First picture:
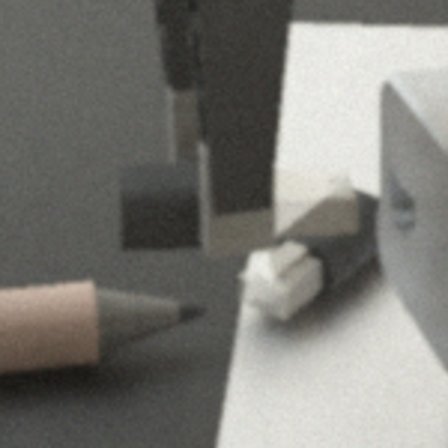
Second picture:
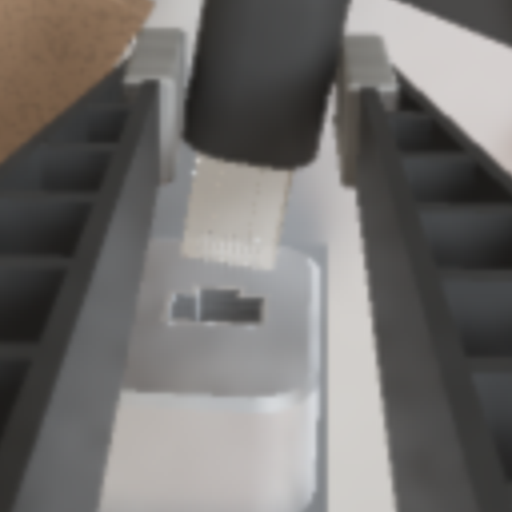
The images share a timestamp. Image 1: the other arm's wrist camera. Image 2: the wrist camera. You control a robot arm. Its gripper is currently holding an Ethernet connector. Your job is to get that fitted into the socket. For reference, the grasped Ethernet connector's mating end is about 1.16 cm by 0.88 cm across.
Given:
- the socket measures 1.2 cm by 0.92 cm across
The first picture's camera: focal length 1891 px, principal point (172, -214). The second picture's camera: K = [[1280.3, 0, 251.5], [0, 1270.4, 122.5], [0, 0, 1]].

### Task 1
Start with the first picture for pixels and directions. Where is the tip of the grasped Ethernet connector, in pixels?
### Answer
(351, 199)

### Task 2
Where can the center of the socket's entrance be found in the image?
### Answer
(401, 203)

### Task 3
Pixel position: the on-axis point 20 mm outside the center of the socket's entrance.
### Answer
(293, 218)

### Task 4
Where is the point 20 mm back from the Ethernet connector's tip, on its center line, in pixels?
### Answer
(239, 203)

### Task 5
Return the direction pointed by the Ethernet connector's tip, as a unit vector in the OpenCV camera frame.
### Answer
[1.00, -0.02, 0.08]

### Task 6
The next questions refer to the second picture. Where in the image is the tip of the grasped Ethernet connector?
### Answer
(227, 252)

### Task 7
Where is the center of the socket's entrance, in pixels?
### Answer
(216, 308)

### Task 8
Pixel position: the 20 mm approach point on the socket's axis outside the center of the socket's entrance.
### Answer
(218, 166)

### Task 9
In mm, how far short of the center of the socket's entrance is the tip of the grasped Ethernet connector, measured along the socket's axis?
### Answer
8.9 mm

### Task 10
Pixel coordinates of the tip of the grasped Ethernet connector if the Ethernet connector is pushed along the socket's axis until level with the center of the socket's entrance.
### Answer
(226, 314)

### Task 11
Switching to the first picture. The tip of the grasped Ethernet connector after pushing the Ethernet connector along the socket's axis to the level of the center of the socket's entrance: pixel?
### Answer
(398, 192)

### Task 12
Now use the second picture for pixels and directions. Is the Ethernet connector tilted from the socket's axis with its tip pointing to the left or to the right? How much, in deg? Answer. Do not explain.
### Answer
8.5° left

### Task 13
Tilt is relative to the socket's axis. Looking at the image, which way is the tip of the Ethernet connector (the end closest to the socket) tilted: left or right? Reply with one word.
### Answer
left

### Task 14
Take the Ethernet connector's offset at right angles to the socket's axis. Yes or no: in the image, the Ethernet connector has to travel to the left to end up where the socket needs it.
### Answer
Yes

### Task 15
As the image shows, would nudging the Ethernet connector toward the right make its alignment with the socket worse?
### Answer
Yes

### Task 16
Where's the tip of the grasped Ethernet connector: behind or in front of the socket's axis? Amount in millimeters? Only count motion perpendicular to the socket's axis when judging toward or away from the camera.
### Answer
1.4 mm in front
